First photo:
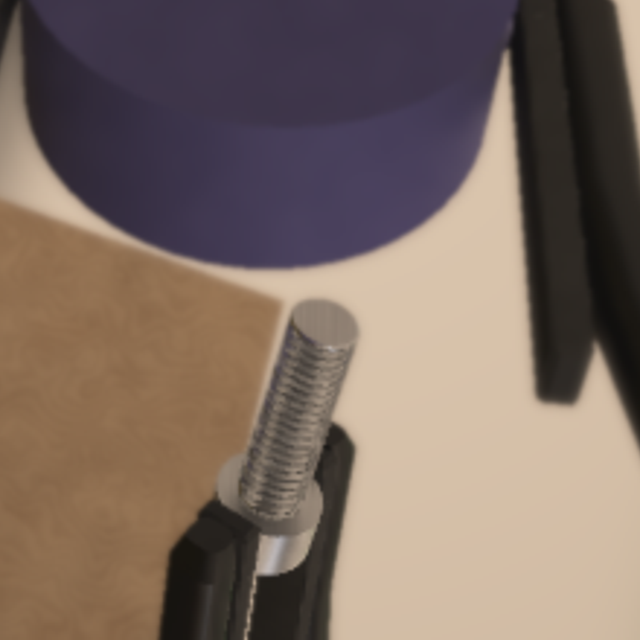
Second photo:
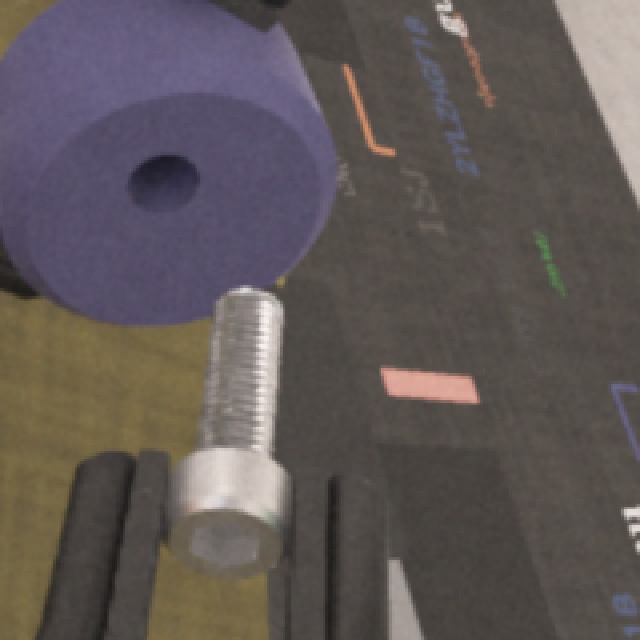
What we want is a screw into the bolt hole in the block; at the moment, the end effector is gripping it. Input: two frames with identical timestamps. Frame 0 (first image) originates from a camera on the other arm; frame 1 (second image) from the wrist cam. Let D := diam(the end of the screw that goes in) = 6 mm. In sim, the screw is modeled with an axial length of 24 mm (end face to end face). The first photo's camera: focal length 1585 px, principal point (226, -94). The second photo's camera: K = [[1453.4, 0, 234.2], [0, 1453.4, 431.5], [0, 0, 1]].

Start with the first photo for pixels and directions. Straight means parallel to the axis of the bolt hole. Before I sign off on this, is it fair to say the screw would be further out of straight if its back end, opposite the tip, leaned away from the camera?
No
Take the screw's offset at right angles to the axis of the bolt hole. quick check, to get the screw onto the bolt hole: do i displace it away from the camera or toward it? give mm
toward the camera, 1 mm
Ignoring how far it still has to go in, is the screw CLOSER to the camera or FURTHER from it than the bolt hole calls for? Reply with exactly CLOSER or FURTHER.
FURTHER
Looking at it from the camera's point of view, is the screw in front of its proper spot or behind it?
behind
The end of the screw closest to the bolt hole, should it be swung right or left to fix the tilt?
It should be swung left.
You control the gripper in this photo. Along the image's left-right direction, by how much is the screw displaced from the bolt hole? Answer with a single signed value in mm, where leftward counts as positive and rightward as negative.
-5 mm
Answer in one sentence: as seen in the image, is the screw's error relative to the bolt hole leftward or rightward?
Its error is rightward.
